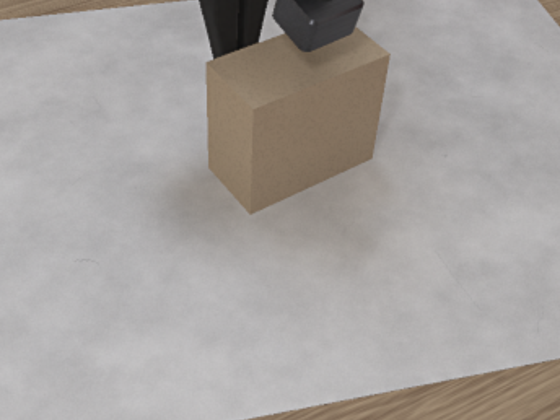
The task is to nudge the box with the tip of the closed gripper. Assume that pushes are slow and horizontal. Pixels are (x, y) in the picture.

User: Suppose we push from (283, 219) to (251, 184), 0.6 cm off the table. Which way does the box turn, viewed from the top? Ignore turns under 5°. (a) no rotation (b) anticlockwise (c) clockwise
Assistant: c
